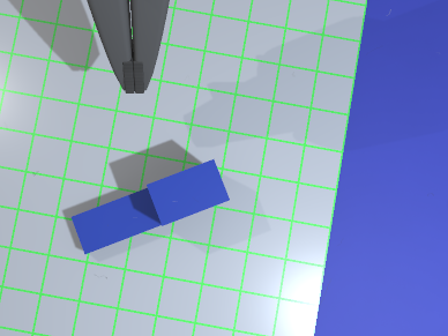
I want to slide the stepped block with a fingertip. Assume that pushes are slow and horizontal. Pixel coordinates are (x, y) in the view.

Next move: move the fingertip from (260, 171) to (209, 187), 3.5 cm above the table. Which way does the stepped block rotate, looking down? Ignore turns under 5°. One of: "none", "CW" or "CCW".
none
